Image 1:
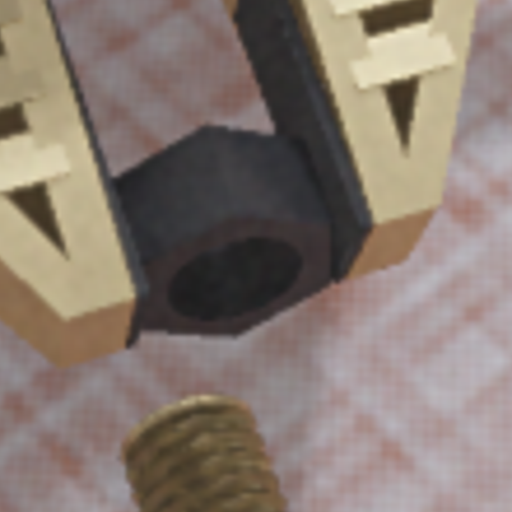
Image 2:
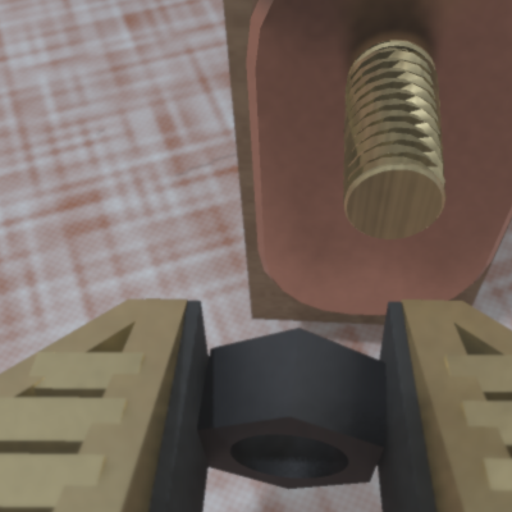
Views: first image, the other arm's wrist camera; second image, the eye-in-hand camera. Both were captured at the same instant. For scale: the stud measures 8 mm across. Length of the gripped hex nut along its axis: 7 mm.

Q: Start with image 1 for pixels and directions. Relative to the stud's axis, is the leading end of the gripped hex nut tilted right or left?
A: Left
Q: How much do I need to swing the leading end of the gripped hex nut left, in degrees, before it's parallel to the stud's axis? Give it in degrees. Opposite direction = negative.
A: -2
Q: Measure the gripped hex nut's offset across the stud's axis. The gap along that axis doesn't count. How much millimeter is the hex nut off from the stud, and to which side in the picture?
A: 5.7 mm to the right
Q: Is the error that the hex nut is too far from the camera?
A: Yes
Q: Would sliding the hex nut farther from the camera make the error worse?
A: Yes
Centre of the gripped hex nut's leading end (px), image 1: (235, 279)
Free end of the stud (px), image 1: (185, 429)
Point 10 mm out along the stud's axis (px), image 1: (135, 283)
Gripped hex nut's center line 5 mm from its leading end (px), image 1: (214, 216)
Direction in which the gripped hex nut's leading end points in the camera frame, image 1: [0.29, 0.77, -0.57]
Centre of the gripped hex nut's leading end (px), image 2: (297, 376)
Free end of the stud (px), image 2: (394, 206)
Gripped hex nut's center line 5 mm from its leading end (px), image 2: (291, 435)
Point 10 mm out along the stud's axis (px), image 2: (396, 314)
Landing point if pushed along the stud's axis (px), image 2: (304, 255)
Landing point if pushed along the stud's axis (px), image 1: (297, 445)
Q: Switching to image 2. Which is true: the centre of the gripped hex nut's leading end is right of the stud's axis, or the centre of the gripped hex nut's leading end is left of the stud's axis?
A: Left
